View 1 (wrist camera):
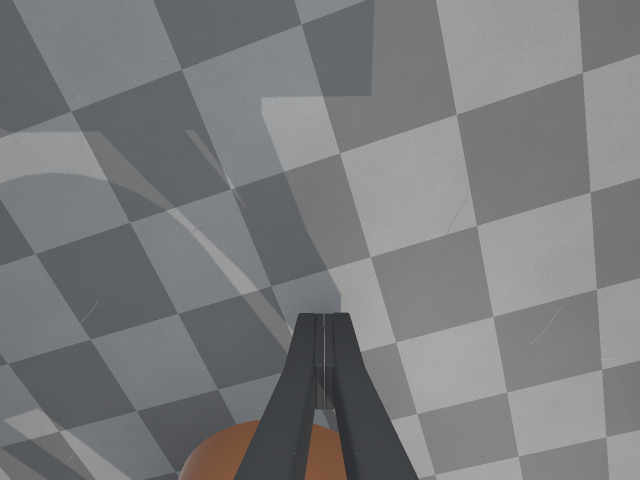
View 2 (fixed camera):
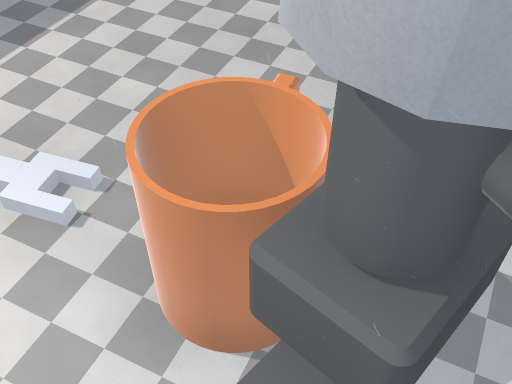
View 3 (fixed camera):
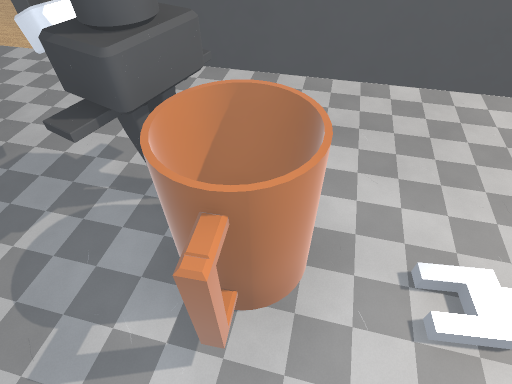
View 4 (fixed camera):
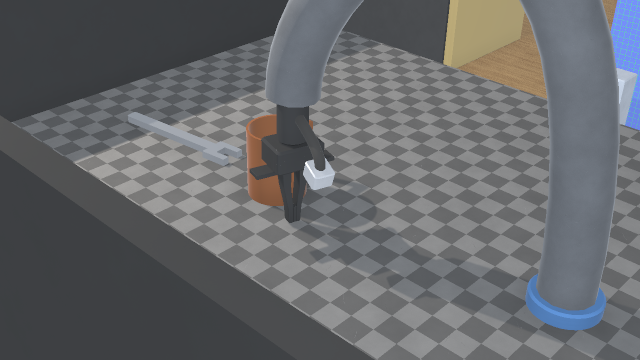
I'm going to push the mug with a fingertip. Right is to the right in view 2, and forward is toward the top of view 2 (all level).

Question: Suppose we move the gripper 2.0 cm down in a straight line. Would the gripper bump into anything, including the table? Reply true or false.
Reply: true
